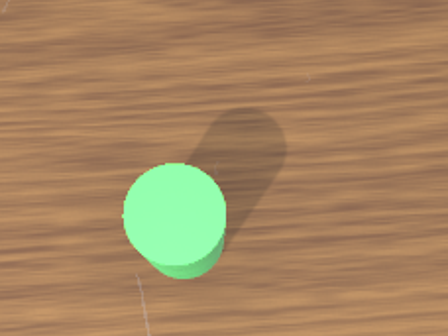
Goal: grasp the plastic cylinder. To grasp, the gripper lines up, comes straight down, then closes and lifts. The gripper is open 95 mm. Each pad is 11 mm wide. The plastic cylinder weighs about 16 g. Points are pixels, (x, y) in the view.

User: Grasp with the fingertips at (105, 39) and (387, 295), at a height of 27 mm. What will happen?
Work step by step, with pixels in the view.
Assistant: Way in: clear.
Between the pads: nothing. They close 5 mm to the side of it.
Answer: The fingers miss it, and close on air.
